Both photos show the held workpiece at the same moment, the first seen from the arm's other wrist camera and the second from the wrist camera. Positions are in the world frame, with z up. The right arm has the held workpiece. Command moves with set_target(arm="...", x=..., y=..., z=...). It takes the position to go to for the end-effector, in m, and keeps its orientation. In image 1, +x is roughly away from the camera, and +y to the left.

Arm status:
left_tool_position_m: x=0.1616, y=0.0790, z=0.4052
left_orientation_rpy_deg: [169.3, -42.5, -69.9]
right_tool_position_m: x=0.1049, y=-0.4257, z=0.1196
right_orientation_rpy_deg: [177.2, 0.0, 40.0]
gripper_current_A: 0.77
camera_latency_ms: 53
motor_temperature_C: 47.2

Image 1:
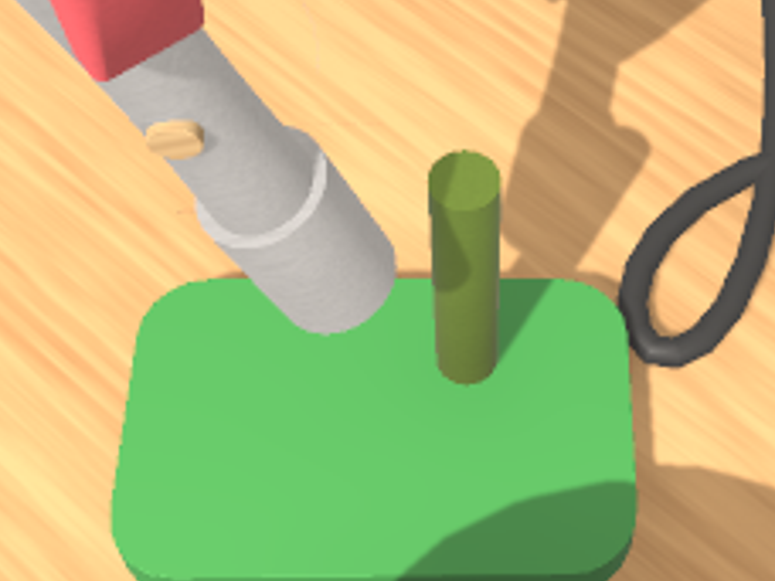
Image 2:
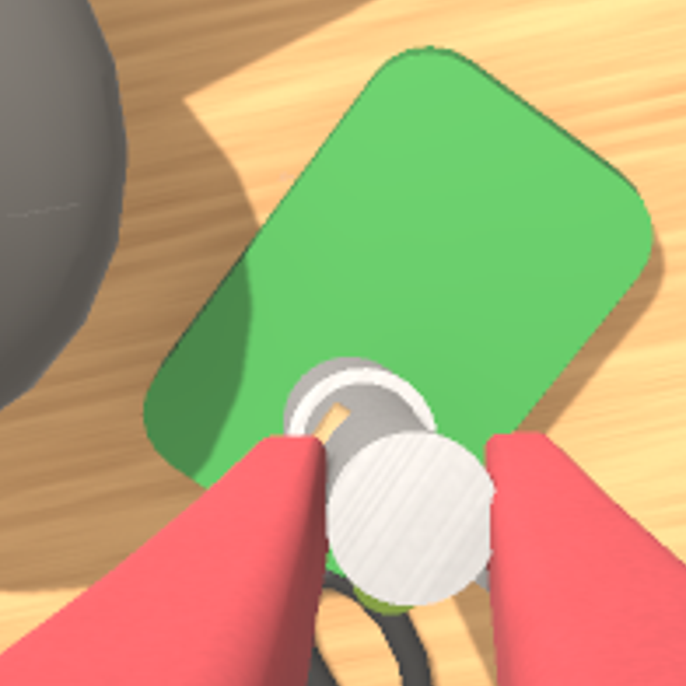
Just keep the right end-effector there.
set_target(arm="right", x=0.1049, y=-0.4257, z=0.1196)
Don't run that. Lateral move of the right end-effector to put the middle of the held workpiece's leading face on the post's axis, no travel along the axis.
set_target(arm="right", x=0.1228, y=-0.4401, z=0.1196)
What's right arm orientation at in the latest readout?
[177.2, 0.0, 40.0]
